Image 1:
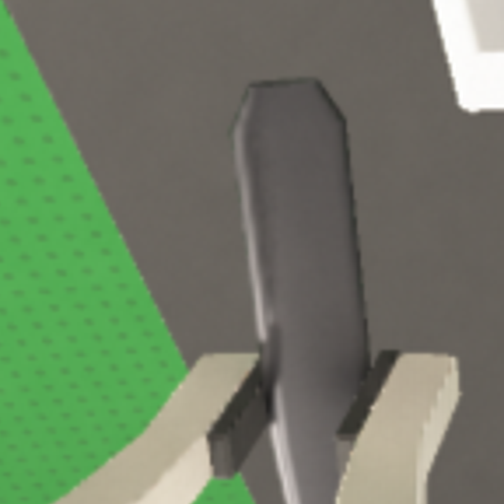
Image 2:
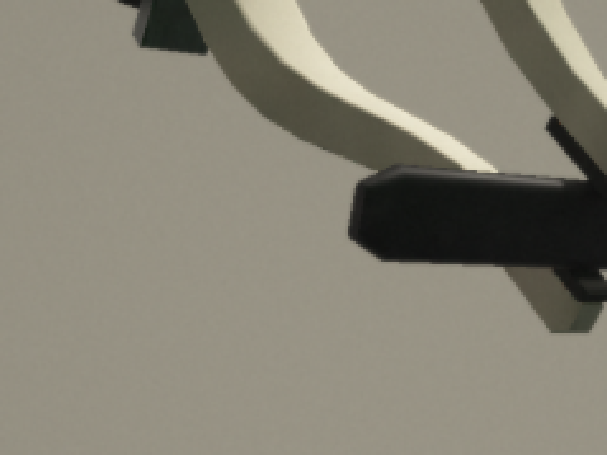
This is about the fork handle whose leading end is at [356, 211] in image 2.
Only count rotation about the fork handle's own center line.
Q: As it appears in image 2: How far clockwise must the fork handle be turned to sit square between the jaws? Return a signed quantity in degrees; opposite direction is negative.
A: 22.3
